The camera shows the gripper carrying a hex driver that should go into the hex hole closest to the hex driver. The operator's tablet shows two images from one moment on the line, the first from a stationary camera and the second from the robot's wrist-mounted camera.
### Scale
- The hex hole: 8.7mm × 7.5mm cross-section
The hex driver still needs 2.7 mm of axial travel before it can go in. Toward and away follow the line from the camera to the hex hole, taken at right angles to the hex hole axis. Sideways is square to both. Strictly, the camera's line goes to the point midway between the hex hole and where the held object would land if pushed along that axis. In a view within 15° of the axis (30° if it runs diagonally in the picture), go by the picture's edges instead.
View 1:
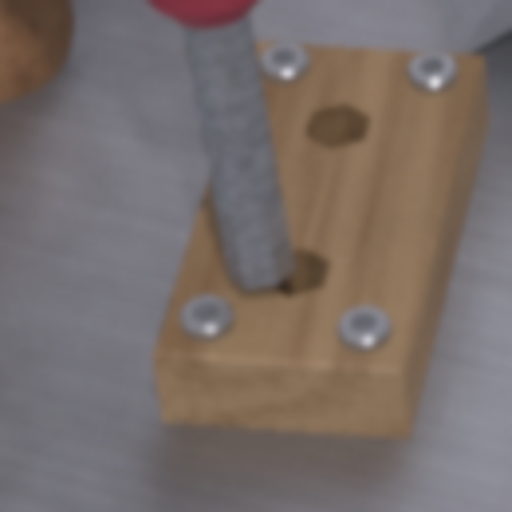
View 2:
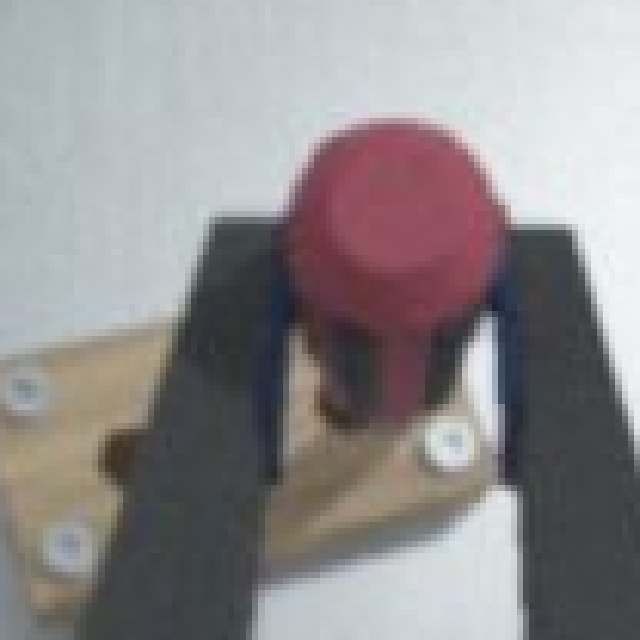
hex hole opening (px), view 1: (296, 272)
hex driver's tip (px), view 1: (263, 276)
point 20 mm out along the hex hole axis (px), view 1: (279, 142)
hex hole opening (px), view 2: (347, 401)
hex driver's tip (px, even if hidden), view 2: (390, 408)
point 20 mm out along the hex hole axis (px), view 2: (379, 340)
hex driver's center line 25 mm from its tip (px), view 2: (391, 371)
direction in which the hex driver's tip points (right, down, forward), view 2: [-0.05, 0.27, 0.96]
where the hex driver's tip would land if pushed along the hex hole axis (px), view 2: (386, 416)
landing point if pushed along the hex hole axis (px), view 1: (265, 293)
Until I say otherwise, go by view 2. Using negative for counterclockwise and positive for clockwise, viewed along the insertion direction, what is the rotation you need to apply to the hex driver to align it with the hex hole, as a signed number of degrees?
-19°
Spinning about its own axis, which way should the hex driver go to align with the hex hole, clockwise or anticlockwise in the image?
It should go anticlockwise.
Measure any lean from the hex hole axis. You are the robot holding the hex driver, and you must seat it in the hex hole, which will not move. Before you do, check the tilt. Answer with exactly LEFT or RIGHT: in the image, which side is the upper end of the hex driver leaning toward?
LEFT
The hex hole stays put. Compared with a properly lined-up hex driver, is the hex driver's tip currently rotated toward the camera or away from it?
The tip is rotated 14° away from the camera.
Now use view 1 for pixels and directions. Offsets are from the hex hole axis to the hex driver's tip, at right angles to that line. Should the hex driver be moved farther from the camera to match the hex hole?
Yes
